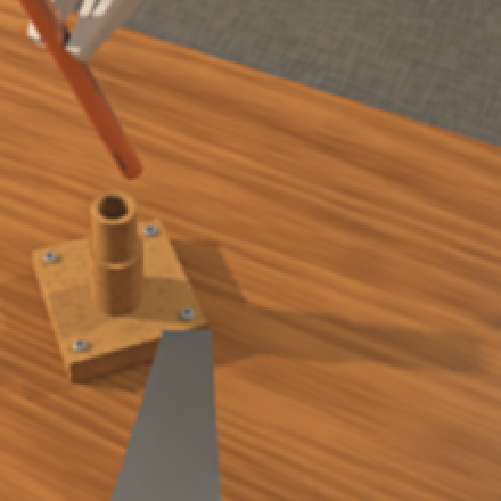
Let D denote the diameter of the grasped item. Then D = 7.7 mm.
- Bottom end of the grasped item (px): (132, 170)
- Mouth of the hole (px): (114, 207)
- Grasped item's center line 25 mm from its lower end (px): (105, 123)
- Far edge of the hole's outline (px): (113, 195)
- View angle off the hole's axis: 41°
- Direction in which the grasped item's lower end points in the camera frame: [0.31, 0.57, 0.76]
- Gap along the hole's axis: 4.3 mm
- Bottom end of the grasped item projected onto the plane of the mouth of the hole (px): (132, 179)

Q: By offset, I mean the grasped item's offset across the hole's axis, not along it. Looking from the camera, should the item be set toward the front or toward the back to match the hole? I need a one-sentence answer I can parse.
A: It should be set toward the front.

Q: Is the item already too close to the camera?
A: No

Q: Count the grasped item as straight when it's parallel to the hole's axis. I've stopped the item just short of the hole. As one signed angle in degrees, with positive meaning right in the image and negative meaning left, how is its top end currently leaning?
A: -18°

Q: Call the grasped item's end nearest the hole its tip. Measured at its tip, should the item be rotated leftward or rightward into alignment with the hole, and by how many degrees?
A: Leftward, 18°

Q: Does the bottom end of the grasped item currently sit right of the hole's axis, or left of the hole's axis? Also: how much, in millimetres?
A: 6.1 mm right

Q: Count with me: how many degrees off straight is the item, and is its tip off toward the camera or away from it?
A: 6 degrees, away from the camera.

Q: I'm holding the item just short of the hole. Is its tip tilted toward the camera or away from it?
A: Away from the camera.
